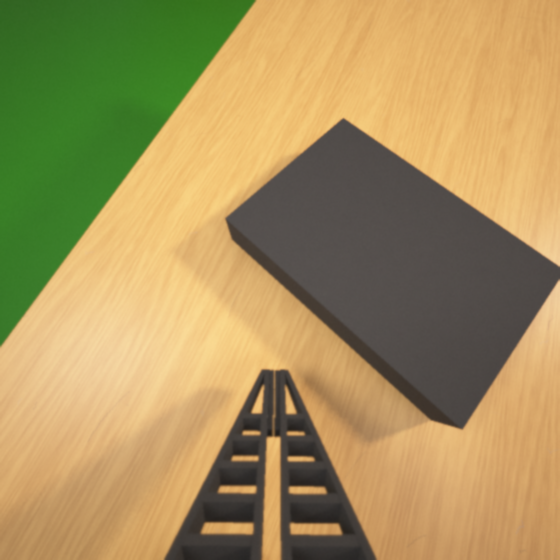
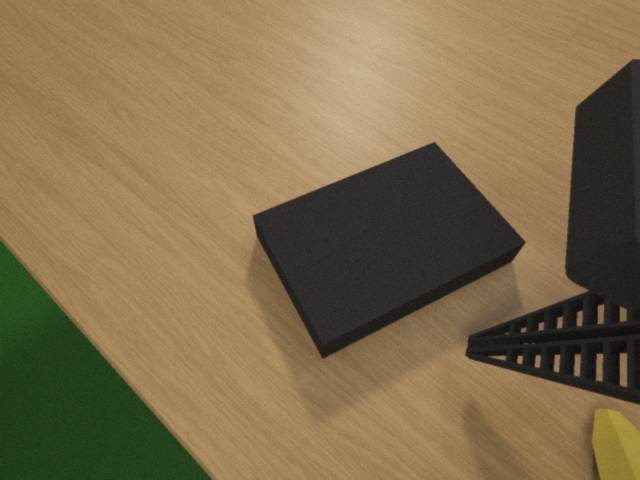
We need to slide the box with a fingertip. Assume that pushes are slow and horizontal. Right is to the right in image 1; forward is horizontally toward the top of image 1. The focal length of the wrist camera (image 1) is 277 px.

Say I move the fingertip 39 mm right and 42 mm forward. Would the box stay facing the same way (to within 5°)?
Yes

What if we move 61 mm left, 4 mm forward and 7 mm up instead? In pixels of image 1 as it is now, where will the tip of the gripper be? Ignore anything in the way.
[125, 363]

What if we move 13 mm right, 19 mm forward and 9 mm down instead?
[302, 331]

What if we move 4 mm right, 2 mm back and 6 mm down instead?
[284, 379]

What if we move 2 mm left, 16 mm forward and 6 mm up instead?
[269, 334]

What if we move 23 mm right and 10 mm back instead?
[328, 398]

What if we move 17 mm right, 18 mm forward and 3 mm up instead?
[312, 330]

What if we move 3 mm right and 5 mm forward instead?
[281, 361]
